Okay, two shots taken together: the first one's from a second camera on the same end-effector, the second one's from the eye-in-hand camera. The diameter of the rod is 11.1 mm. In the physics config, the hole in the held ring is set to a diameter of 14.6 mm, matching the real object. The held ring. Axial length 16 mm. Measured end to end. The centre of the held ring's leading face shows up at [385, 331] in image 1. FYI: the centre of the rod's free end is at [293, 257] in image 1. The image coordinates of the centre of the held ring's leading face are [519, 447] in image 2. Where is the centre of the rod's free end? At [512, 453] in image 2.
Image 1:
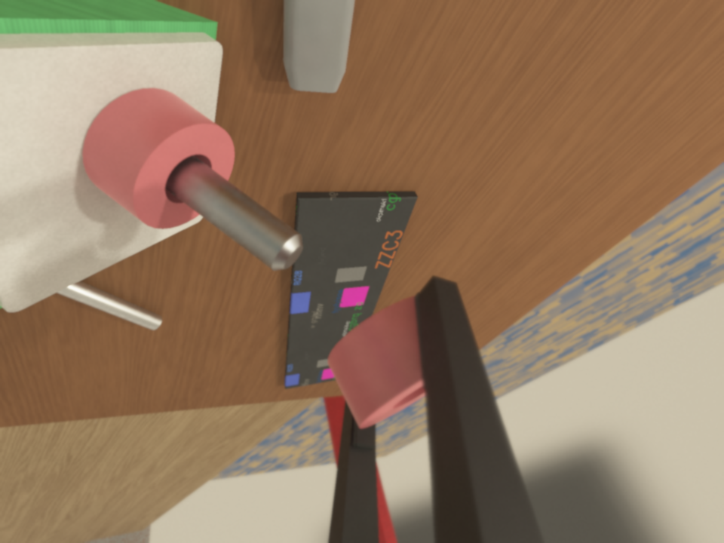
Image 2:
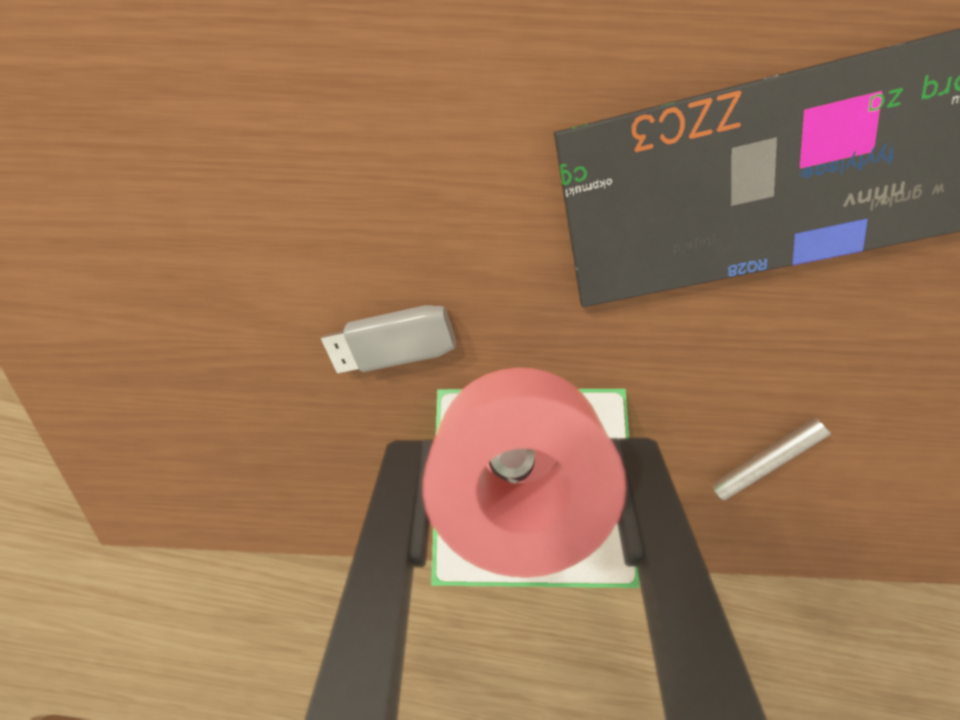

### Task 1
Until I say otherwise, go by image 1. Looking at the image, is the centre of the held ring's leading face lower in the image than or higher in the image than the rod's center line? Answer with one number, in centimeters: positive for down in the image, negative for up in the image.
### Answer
+0.11

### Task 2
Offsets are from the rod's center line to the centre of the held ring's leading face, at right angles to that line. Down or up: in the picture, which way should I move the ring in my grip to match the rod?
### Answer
up

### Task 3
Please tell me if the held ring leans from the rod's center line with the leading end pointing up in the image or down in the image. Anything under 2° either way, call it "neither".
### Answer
up

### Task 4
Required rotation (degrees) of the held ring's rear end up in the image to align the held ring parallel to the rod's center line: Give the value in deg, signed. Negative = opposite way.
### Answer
+21

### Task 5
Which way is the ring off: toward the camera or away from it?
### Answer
Away from the camera, 0.7 mm.

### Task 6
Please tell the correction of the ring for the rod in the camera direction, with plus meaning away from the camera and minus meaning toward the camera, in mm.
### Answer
-0.7 mm

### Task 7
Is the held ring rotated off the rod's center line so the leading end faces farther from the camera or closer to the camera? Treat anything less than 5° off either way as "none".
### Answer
farther

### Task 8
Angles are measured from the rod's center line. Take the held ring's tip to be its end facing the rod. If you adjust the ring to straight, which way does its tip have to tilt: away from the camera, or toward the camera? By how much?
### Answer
Toward the camera, 20 degrees
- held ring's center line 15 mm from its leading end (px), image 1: [419, 388]
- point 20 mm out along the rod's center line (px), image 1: [358, 305]
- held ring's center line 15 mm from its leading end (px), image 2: [523, 489]
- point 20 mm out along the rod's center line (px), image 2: [512, 448]
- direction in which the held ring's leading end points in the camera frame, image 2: [0.03, -0.25, 0.97]
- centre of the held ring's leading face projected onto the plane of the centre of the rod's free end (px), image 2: [517, 455]
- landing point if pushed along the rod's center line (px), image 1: [291, 261]
